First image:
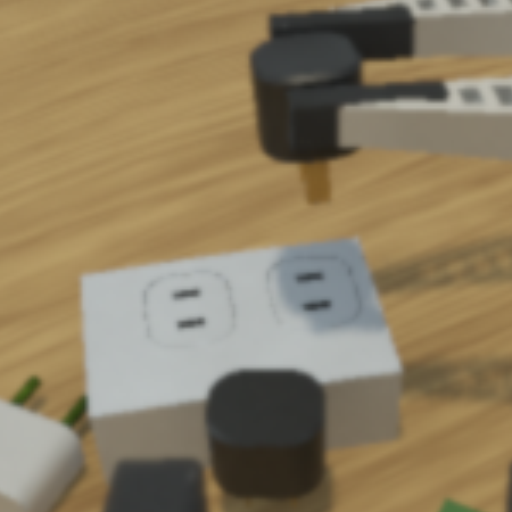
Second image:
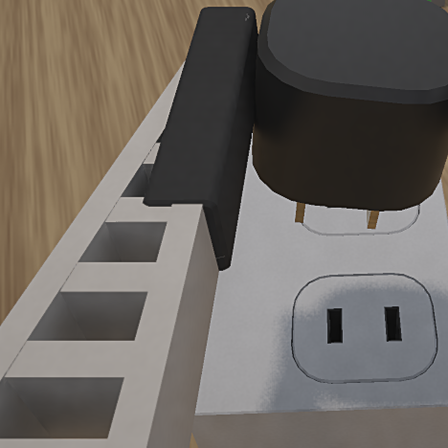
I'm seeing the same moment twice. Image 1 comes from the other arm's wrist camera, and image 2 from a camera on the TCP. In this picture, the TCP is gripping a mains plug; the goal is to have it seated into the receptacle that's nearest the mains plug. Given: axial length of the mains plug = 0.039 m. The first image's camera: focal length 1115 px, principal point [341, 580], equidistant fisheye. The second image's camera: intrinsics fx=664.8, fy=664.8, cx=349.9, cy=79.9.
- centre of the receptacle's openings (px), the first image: [313, 291]
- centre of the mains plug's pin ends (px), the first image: [315, 191]
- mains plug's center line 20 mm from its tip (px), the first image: [310, 123]
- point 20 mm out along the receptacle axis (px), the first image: [312, 237]
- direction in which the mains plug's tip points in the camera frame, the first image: [0.06, 0.66, 0.75]
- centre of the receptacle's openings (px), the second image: [363, 324]
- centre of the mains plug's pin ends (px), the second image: [335, 213]
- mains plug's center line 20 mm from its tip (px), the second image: [349, 132]
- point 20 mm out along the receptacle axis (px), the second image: [363, 273]
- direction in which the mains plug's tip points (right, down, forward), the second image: [-0.13, 0.77, 0.62]
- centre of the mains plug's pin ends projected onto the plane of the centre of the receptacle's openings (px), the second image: [340, 326]
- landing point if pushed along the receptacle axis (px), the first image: [317, 302]

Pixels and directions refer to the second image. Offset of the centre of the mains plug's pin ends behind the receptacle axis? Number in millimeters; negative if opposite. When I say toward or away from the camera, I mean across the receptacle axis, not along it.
-0.3

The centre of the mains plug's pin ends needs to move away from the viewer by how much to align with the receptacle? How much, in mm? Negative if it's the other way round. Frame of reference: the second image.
0.3

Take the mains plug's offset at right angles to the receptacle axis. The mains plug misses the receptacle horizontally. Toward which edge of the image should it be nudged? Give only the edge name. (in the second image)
right

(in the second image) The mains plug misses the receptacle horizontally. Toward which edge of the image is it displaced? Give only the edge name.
left

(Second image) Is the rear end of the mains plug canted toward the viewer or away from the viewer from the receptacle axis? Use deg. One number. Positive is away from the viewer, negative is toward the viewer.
2

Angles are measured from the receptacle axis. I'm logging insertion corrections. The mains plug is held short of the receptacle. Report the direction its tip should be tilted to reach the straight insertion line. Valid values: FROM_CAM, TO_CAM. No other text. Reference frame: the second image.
FROM_CAM

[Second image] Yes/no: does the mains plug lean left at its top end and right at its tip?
no

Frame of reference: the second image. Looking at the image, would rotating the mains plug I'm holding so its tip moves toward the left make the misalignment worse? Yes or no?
Yes

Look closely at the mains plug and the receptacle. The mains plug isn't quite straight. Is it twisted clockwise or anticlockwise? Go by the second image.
clockwise

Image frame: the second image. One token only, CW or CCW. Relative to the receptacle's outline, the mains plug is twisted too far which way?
CW
